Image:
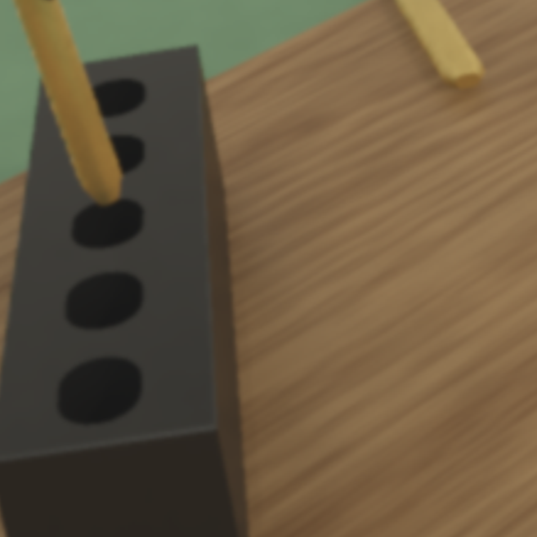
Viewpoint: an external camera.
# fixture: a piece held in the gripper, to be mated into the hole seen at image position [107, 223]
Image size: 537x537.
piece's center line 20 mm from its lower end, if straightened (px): [83, 88]
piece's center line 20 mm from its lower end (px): [70, 94]
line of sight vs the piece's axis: 59°
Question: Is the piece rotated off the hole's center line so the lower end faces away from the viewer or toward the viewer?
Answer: away
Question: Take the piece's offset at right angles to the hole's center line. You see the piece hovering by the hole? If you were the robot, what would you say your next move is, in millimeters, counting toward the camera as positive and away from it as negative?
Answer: -37 mm
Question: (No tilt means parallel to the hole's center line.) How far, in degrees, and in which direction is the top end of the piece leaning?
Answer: 7° to the left
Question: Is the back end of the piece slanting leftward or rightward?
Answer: It slants leftward.
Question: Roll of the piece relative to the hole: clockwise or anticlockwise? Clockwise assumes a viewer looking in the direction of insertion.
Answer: anticlockwise
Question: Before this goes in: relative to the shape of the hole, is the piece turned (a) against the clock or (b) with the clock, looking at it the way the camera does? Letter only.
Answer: a
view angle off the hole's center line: 60°
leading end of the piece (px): [106, 194]
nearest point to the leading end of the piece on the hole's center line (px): [81, 100]
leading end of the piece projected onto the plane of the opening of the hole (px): [134, 327]
